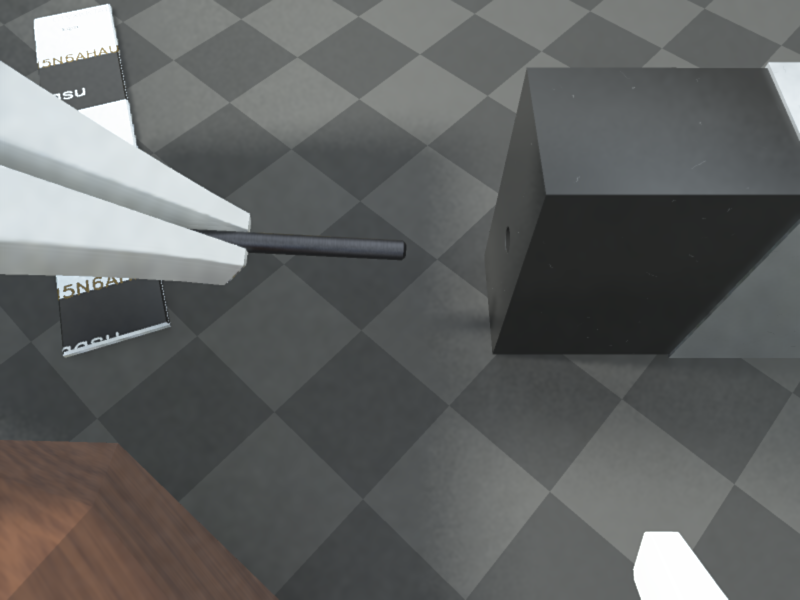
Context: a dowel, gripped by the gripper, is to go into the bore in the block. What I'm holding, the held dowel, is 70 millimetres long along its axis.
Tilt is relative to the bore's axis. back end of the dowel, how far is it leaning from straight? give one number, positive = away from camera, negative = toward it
-5°
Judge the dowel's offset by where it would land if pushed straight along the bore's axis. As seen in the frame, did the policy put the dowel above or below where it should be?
Below
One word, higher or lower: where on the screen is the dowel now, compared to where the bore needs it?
lower
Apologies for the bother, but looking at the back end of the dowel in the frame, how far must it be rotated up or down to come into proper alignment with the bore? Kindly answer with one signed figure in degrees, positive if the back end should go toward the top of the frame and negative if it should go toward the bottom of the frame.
-3°
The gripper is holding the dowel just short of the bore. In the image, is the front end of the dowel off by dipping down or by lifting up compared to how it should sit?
down
